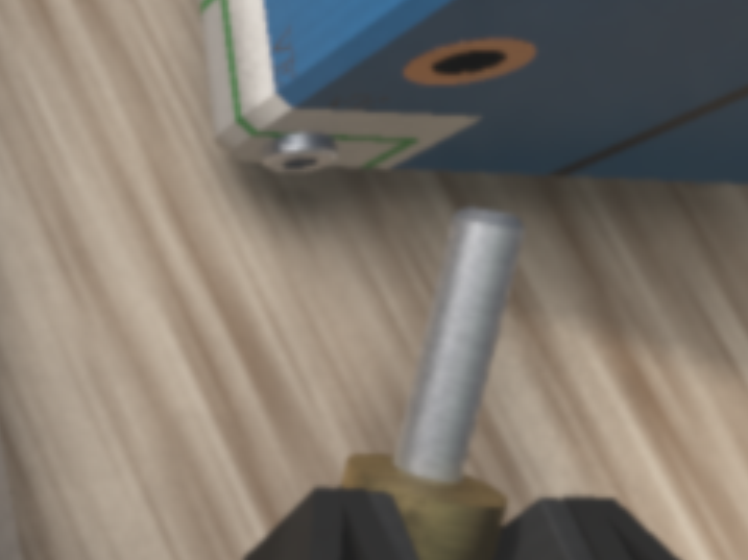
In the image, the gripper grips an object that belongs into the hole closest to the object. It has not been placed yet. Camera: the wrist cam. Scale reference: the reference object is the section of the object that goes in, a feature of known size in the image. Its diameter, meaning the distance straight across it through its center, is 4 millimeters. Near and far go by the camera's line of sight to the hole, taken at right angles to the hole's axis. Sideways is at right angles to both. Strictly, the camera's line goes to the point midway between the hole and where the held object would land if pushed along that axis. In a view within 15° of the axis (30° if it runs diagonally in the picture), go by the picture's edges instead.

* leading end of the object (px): (491, 212)
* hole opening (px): (468, 62)
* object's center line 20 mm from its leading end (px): (418, 507)
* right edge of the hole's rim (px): (506, 55)
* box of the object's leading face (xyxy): [465, 208, 517, 217]
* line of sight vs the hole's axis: 69.3°
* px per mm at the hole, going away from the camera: 5.3
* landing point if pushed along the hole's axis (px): (464, 60)
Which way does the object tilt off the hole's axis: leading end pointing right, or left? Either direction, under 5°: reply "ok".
right
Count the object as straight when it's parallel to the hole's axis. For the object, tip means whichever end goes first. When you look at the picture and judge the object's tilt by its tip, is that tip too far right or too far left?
The tip is too far right.
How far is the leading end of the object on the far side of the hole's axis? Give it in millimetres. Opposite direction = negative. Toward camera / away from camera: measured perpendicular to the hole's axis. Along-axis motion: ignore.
-0.5
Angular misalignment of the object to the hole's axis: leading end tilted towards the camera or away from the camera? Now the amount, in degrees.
towards, 20.1°
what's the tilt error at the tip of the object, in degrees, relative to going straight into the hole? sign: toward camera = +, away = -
+20.1°
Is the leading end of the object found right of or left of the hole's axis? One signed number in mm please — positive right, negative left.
-0.2
